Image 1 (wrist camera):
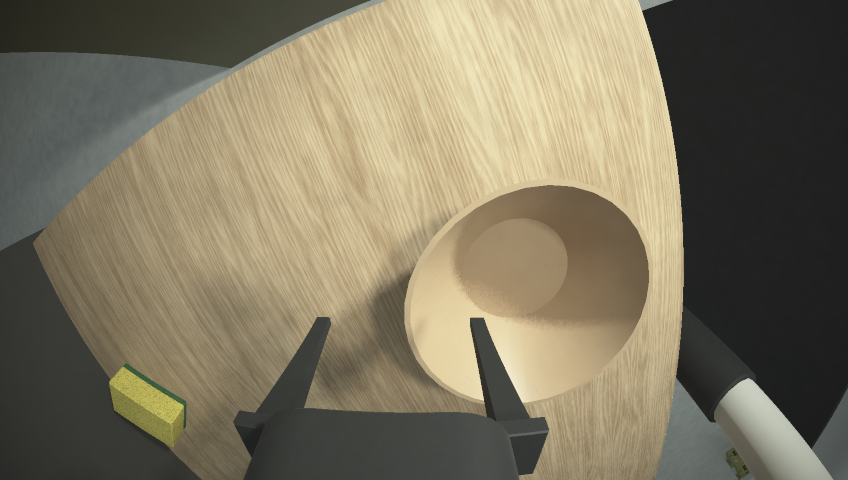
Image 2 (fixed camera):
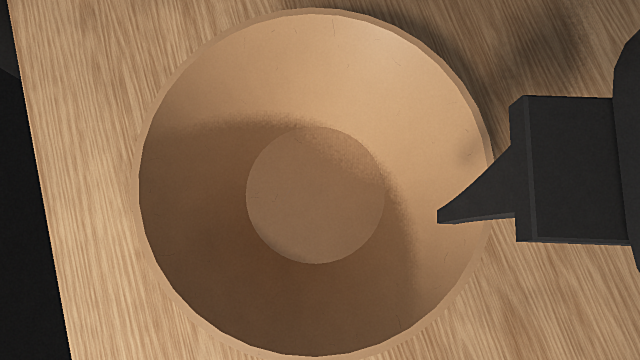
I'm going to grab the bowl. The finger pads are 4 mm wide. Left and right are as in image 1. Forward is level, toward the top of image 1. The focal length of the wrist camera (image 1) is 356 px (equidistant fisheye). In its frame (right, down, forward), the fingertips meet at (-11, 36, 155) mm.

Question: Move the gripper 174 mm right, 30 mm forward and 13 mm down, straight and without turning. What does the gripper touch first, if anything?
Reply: Nothing
